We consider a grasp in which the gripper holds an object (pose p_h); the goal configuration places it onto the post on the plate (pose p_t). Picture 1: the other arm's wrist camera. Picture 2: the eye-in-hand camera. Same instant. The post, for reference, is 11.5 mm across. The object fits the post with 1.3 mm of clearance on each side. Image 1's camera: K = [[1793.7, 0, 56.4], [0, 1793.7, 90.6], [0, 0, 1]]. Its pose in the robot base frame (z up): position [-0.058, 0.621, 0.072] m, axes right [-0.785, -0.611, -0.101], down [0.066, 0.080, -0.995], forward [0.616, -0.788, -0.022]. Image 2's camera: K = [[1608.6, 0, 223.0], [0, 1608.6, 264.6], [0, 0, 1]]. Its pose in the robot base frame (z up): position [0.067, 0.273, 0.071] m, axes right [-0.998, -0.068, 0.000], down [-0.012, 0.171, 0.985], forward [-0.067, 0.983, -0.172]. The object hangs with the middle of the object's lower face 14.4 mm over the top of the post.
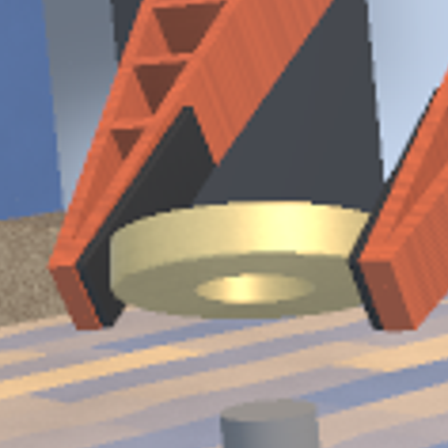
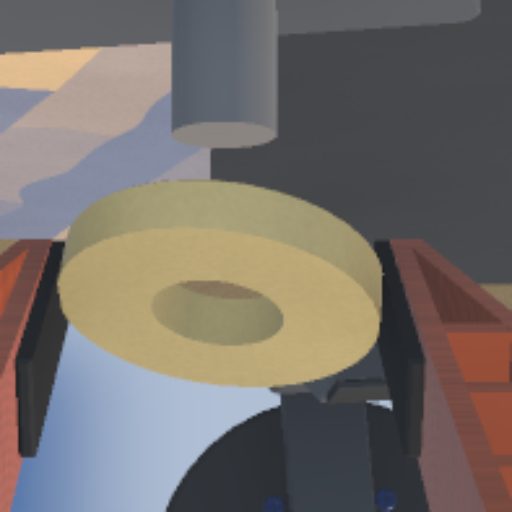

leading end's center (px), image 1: x=255, y=289
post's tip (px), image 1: x=267, y=410
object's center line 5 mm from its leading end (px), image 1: x=253, y=248
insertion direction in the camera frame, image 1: [0.10, 0.99, 0.02]
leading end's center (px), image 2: x=223, y=266
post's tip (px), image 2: x=223, y=135
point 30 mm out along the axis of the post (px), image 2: x=223, y=413
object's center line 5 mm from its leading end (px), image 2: x=218, y=307
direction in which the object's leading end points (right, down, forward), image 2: [0.12, -0.86, 0.50]
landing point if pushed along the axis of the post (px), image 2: x=223, y=135
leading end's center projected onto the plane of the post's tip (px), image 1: x=267, y=410
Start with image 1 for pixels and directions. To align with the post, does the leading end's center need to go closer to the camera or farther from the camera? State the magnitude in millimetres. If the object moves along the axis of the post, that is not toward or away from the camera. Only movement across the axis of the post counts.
0.1 mm farther
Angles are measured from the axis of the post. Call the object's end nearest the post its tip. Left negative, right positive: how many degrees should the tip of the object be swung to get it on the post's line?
3.4°
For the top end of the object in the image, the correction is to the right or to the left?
left
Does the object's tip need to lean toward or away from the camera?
It needs to lean away from the camera.
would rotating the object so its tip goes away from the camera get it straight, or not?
yes
